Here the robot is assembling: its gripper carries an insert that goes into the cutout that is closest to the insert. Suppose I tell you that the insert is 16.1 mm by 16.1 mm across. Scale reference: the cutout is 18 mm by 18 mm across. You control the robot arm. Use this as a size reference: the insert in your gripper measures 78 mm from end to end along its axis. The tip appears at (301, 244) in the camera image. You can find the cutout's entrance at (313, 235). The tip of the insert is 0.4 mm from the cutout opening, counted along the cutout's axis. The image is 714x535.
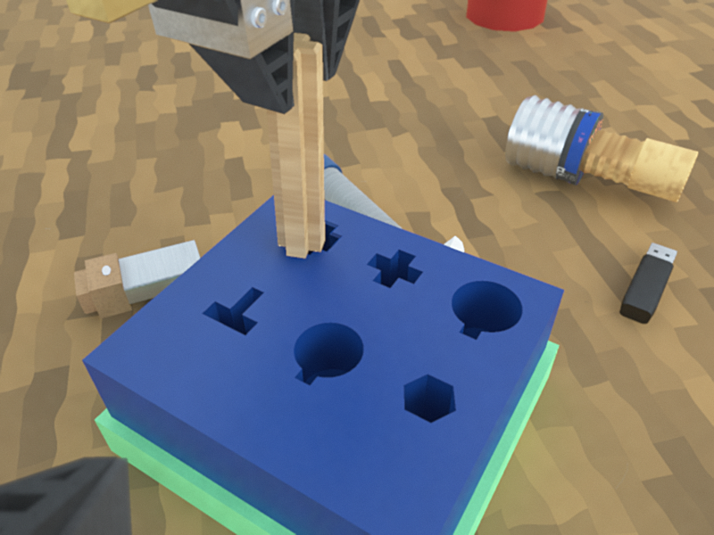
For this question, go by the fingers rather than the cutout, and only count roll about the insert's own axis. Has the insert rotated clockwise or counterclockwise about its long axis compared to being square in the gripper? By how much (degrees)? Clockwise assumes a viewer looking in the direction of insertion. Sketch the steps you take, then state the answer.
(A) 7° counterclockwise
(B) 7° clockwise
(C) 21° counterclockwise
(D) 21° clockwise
Across its tip, its midline runs from (283, 242) to (319, 247)
Square in the fingers, that would run from (286, 238) to (317, 251)
So it's rolled about 21° counterclockwise
Answer: C
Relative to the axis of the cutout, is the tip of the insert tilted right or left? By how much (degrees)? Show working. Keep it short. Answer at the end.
Tip at (301, 244)
50 mm back along its center line: (296, 127)
If it were straight, that would be at (290, 127)
The difference has a component of 5.5 px right
At about 3.16 px/mm, that's 5.5 / 3.16 = 1.7 mm
Its top leans asin(1.7 / 50) = 2° that way, so its tip points left
Answer: 2° left
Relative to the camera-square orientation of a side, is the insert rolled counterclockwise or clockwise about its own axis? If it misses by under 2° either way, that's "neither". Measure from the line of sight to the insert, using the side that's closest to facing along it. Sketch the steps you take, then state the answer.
Across its tip, its midline runs from (283, 242) to (319, 247)
Square to the camera, that would run from (283, 245) to (320, 243)
So it's rolled about 16° clockwise
Answer: clockwise
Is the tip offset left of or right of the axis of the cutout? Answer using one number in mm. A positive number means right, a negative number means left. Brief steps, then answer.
Tip at (301, 244), cutout at (313, 235)
Gap along the axis ≈ 0.4 mm
Pushed straight in, it lands at (301, 245)
Its miss has a component of 12.2 px left
Scale that way ≈ 2.65 px/mm
Offset = 12.2 / 2.65 = 4.6 mm
Answer: -4.6
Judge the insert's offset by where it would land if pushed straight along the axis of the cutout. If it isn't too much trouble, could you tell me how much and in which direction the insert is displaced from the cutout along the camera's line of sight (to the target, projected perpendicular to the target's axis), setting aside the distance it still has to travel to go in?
5.4 mm toward the camera
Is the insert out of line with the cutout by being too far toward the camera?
Yes
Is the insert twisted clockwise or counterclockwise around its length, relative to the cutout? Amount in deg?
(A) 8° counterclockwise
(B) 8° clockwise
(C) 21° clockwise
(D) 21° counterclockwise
D
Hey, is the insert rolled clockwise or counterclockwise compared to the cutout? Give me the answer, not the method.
counterclockwise
